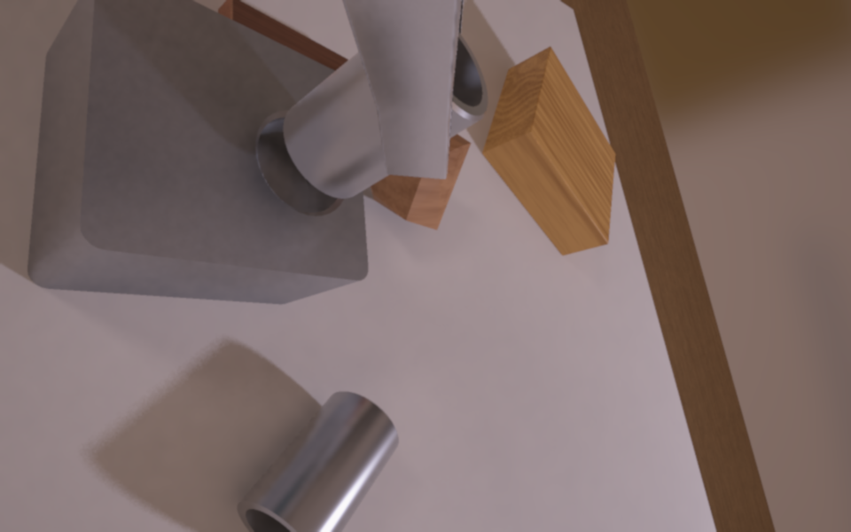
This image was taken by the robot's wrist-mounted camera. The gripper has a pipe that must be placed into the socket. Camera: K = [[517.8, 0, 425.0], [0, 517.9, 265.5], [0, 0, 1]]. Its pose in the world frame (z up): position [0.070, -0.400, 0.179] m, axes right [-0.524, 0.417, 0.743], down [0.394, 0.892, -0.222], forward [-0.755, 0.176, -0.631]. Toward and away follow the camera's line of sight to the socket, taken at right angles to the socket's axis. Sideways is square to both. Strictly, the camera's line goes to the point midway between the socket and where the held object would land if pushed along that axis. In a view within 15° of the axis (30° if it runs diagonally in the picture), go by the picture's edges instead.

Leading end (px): x=327, y=150
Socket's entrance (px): x=305, y=163
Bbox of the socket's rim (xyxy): [260, 115, 344, 211]
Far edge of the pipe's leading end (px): x=353, y=135
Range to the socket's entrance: 18.2 cm
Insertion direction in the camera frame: [-0.74, 0.22, 0.63]
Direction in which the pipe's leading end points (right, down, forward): [-0.75, 0.33, 0.57]
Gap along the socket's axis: 11.9 mm
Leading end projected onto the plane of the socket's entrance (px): x=305, y=163
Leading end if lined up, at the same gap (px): x=327, y=150
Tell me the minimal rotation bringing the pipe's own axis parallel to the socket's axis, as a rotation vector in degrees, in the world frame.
[-5, 5, 0]
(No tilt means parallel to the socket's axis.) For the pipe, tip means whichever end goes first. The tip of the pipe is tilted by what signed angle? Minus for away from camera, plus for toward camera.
+6°
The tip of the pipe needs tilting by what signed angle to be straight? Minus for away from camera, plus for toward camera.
-6°
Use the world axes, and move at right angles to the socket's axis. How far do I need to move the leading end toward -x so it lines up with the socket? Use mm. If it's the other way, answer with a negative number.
0.1
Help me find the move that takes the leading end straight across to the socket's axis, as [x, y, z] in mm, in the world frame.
[-0.1, -0.1, 0.0]
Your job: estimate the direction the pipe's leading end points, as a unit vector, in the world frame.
[0.09, 0.08, -0.99]
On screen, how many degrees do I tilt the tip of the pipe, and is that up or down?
4°, up
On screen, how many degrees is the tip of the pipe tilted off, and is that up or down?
4°, down
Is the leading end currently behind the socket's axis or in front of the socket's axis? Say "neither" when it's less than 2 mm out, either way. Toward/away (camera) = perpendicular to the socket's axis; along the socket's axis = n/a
neither
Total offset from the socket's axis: 0.1 mm
